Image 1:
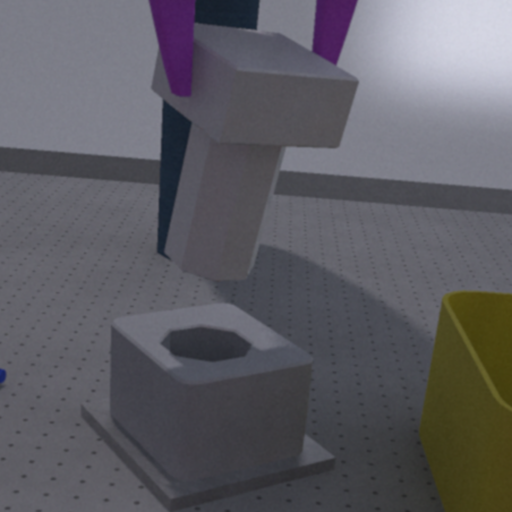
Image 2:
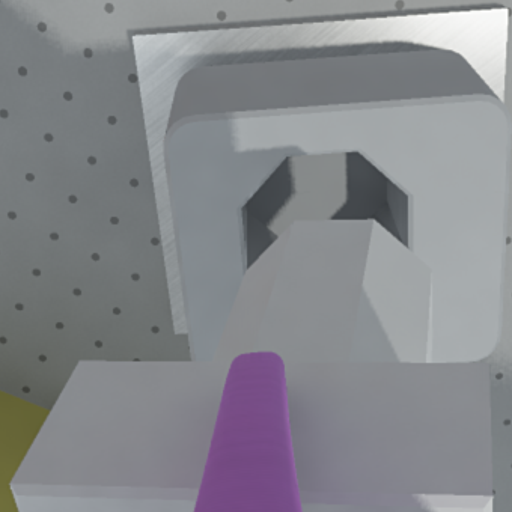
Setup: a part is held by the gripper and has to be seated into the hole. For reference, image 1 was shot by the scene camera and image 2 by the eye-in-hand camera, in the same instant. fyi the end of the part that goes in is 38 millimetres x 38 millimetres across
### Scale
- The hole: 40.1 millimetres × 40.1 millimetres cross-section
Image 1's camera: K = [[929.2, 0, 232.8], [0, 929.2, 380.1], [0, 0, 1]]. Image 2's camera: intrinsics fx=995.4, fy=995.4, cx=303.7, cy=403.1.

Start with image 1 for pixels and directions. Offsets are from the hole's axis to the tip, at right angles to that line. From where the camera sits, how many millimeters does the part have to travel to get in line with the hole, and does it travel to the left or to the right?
1 mm, to the right
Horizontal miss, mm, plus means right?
-1 mm
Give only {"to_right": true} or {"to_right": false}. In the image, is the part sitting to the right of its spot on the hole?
{"to_right": false}
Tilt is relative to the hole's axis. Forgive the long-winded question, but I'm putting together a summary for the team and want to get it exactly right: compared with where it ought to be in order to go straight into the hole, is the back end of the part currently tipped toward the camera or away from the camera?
Toward
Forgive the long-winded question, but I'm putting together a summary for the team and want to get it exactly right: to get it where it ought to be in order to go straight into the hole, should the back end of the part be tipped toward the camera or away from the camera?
Away
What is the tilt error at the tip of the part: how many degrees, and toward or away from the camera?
7° away from the camera
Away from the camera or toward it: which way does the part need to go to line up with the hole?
away
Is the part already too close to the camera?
Yes
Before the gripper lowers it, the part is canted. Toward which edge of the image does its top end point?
Right
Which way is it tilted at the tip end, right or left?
left
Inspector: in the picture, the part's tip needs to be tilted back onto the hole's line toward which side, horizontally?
Right
